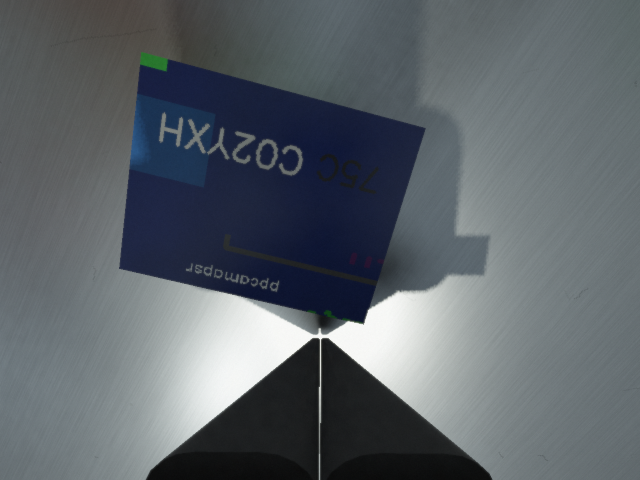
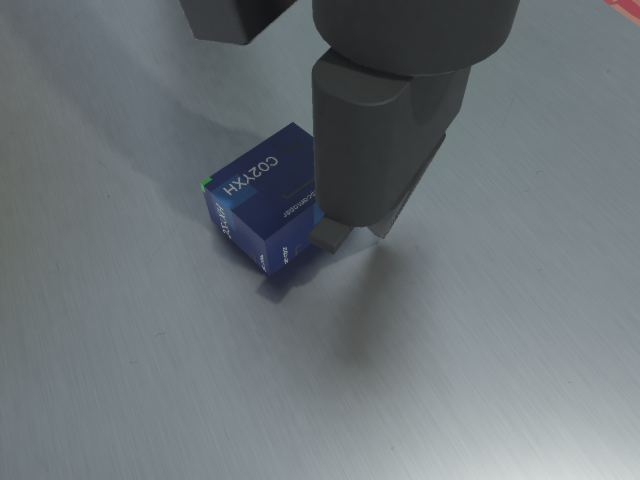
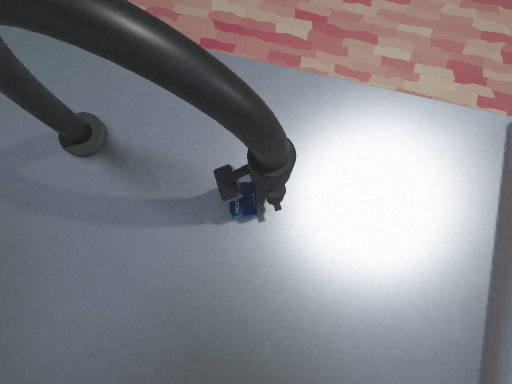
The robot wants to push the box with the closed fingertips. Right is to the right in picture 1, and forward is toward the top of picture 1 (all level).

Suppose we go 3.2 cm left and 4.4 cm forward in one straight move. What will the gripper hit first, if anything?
The box
